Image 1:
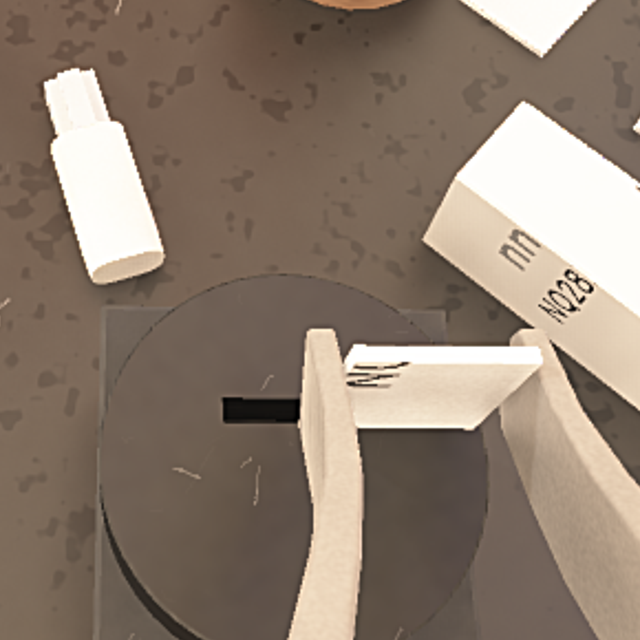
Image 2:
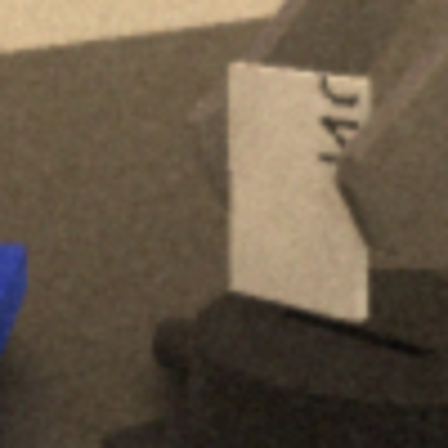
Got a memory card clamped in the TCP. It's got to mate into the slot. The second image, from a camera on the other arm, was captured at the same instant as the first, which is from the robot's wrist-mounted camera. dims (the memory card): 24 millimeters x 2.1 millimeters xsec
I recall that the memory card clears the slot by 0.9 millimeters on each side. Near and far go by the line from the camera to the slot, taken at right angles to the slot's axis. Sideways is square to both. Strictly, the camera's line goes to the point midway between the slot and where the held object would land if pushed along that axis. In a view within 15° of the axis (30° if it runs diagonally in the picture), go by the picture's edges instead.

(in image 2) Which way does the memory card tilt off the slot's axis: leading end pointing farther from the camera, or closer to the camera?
closer
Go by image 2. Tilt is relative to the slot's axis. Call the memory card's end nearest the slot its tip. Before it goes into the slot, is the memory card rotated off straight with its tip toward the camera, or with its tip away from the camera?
It's rotated with its tip toward the camera.
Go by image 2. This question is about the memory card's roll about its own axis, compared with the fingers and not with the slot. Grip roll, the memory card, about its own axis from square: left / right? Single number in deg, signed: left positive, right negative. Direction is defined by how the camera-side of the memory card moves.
0
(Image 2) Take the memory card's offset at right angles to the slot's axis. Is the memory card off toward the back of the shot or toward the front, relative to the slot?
Toward the back
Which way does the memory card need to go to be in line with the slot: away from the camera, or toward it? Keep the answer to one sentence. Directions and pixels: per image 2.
It needs to go toward the camera.
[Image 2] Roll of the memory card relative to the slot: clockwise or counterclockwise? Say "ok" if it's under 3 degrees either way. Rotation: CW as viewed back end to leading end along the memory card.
ok
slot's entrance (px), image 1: [308, 411]
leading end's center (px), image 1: [392, 421]
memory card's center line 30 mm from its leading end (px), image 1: [444, 359]
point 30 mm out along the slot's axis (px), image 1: [337, 347]
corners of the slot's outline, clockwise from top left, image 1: [222, 397], [392, 399], [395, 425], [222, 423]
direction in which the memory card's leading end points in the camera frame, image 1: [-0.04, 0.48, 0.88]
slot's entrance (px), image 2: [355, 332]
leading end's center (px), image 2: [296, 305]
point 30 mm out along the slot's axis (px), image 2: [364, 108]
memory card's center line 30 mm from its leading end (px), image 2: [297, 87]
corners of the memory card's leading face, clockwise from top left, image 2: [231, 291], [241, 288], [366, 319], [356, 323]
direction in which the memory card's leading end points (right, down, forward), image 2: [0.03, 0.92, 0.38]
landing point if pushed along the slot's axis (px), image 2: [296, 309]
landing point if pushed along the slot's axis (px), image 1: [392, 422]
